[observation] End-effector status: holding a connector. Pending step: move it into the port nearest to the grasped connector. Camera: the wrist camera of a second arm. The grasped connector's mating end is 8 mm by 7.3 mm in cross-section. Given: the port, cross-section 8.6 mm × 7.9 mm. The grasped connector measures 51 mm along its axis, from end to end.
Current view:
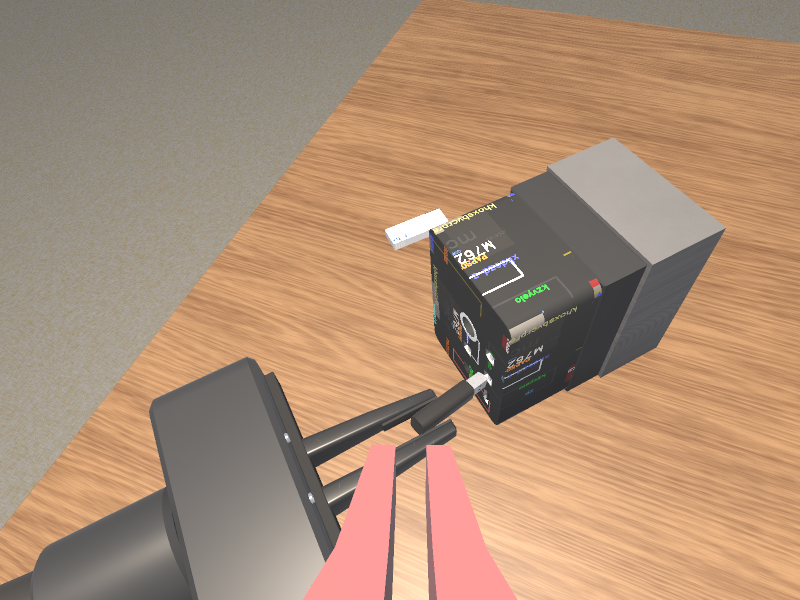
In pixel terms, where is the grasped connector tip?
[482, 378]

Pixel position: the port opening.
[487, 377]

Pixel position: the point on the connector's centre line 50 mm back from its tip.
[418, 425]

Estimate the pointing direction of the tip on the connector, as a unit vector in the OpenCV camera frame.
[0.75, -0.43, 0.50]

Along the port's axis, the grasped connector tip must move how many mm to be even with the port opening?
4.9 mm

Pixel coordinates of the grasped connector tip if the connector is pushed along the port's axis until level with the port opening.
[489, 374]

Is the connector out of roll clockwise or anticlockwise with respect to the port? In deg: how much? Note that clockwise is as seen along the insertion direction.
Unclear from this view: somewhere between 18° clockwise and 15° anticlockwise. A closer look or another angle would help.

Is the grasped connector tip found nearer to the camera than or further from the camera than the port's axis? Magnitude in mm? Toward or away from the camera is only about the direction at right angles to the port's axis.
nearer, 5.6 mm

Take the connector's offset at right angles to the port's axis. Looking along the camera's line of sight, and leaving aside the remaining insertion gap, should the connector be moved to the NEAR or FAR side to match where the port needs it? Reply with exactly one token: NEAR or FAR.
FAR

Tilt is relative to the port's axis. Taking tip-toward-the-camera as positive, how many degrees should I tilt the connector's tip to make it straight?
17 degrees

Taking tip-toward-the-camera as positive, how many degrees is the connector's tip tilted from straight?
-17 degrees

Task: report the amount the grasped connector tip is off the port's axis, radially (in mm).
5.7 mm
